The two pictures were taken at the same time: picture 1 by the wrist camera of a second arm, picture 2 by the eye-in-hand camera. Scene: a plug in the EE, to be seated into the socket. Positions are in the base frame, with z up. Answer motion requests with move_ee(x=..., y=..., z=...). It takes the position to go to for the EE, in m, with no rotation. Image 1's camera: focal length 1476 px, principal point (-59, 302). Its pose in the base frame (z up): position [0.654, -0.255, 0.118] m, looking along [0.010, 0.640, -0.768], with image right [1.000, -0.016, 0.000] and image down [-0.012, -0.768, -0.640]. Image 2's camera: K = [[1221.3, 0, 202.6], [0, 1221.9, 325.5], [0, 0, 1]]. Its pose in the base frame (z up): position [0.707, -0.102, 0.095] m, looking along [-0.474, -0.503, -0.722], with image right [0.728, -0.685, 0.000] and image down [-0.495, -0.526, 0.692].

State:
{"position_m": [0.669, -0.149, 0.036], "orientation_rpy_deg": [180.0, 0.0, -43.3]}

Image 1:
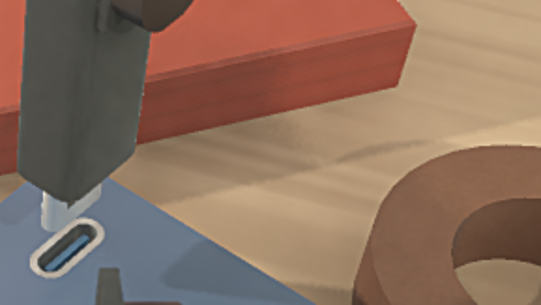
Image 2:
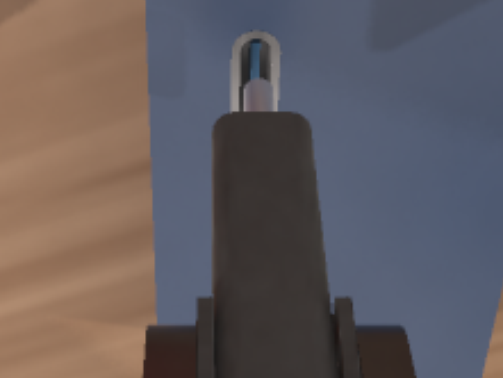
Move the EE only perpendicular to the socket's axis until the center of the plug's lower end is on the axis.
move_ee(x=0.669, y=-0.149, z=0.036)
